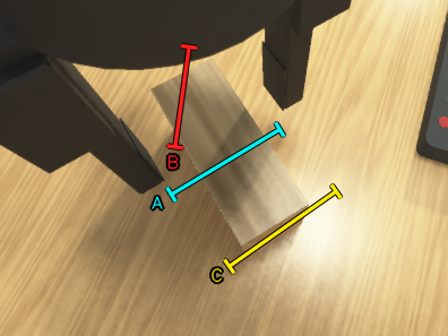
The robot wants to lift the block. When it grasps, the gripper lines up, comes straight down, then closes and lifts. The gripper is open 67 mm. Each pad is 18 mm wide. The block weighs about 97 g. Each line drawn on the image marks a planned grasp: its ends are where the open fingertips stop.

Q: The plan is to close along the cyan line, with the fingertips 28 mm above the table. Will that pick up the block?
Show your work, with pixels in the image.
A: Open fingertips: [171, 194] and [279, 129]
Way in: clear.
The fingers overlap it by 22 mm from their tips.
Width at the pads: 35 mm
Once gripped, the pads press on it head-on.
Weight: about 97 g
Center of mass: [230, 160], 1 mm horizontally from the middle of where it's gripped
The pads can hold that.
Answer: Yes
